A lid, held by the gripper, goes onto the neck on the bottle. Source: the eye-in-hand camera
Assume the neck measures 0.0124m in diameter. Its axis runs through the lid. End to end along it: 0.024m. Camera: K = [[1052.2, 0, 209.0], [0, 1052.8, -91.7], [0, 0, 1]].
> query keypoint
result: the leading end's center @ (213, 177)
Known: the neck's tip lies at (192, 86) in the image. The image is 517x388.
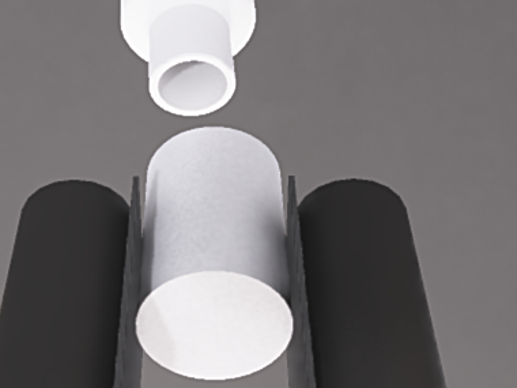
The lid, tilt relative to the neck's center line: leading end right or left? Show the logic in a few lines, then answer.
Leading end at (213, 177)
20 mm back along its center line: (214, 299)
If it were straight, that would be at (224, 312)
The difference has a component of 9.2 px left
At about 8.66 px/mm, that's 9.2 / 8.66 = 1.1 mm
Its tail end leans asin(1.1 / 20) = 3° that way, so its leading end points right
Answer: Right
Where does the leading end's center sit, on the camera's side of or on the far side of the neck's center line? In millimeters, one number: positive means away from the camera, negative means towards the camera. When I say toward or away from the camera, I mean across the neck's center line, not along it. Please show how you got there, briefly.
Leading end at (213, 177), neck at (192, 86)
Gap along the axis ≈ 16.4 mm
Pushed straight on, it lands at (206, 88)
Its miss has a component of 3.1 px away from the camera
Scale that way ≈ 5.0 px/mm
Offset = 3.1 / 5.0 = 0.6 mm
Answer: 0.6
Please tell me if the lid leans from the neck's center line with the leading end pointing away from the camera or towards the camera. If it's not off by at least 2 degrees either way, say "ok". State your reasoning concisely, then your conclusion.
Leading end at (213, 177)
20 mm back along its center line: (214, 299)
If it were straight, that would be at (224, 312)
The difference has a component of 12.0 px towards the camera
At about 5.2 px/mm, that's 12.0 / 5.2 = 2.3 mm
Its tail end leans asin(2.3 / 20) = 7° that way, so its leading end points away from the camera
Answer: Away
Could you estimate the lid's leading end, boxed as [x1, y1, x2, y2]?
[147, 125, 279, 225]
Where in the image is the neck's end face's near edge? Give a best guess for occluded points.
(190, 54)
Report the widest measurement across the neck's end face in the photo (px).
86 px
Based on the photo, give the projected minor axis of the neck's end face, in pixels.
62 px
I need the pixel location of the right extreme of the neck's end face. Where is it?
(235, 82)
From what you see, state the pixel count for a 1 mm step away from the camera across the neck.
5.0
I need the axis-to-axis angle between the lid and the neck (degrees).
7 degrees
